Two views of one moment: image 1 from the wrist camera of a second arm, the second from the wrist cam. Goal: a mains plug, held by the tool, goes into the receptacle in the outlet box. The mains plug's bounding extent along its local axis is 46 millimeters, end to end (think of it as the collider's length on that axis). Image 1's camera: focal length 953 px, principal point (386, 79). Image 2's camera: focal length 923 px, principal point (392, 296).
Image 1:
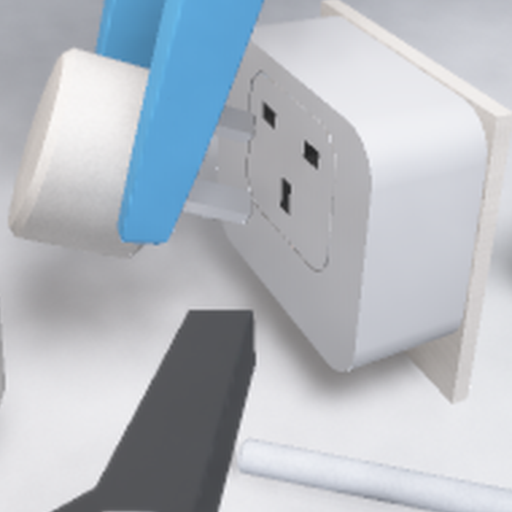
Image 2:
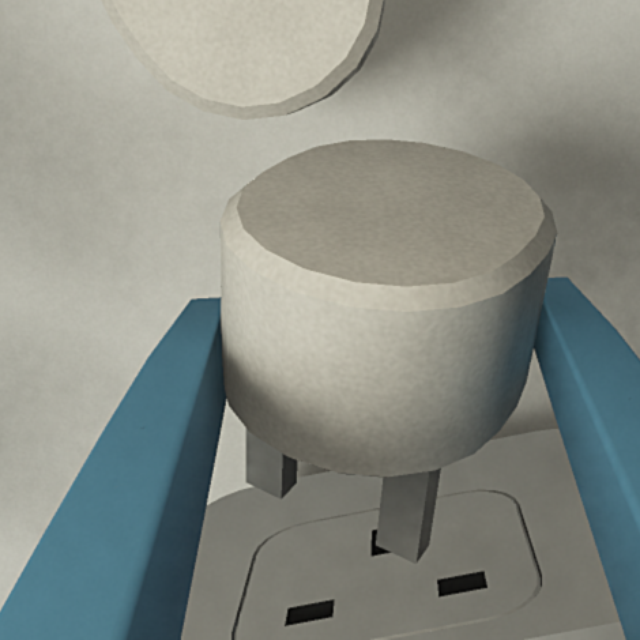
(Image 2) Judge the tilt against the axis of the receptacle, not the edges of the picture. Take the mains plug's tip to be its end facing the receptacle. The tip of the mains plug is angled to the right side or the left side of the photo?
It is angled to the left side.
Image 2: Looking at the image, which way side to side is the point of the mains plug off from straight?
Left
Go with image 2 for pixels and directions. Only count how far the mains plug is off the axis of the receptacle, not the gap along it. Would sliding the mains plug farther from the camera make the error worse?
Yes
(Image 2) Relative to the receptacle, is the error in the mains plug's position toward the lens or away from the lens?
Away from the lens
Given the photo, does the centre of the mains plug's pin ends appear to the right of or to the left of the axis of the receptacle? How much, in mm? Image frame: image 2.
right, 0.3 mm
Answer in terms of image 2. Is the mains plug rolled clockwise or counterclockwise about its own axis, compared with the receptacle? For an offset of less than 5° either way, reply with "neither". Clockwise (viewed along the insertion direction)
clockwise
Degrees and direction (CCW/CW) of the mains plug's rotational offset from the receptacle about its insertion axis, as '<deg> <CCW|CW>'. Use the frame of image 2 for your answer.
30 CW
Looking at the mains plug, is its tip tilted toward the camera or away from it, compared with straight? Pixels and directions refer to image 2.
away
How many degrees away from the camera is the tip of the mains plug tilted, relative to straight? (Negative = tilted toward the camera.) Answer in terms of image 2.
21°
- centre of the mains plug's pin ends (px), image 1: (235, 188)
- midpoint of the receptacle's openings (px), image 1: (287, 169)
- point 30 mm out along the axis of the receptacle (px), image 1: (168, 194)
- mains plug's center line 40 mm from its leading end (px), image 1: (64, 146)
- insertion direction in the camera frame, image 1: [0.84, -0.14, 0.52]
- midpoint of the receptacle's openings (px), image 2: (385, 564)
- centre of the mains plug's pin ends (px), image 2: (367, 476)
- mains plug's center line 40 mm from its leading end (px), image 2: (390, 245)
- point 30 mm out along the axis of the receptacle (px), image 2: (343, 379)
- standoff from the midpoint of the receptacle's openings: 13.5 mm
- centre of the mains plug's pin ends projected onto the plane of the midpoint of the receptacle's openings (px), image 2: (385, 556)
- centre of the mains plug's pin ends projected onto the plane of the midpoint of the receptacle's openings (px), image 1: (286, 177)
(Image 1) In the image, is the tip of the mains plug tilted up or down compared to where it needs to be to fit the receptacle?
down
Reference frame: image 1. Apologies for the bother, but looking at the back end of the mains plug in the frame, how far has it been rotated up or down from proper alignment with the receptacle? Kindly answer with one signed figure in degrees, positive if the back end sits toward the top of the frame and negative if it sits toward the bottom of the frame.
+25°
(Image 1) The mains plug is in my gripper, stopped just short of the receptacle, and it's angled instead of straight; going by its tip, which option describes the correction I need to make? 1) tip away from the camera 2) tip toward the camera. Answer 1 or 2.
1
